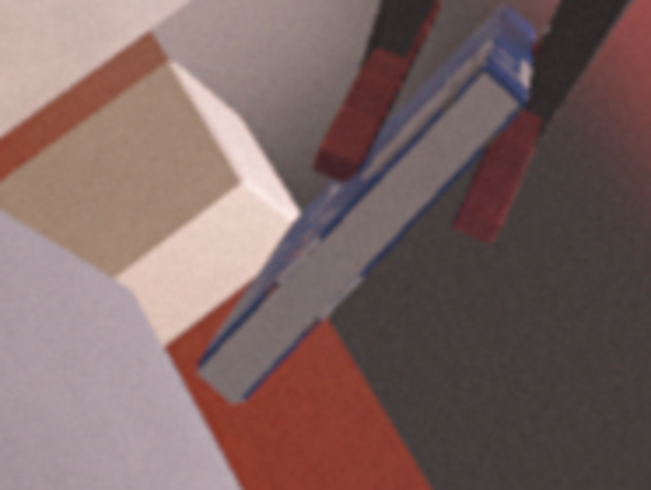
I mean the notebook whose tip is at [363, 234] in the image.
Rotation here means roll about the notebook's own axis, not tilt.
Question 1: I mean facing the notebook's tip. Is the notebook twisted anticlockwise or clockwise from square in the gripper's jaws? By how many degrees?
Clockwise, 19°

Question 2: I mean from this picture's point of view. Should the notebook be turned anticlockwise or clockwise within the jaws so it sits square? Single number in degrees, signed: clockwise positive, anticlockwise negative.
-19

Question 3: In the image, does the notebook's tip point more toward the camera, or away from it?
Toward
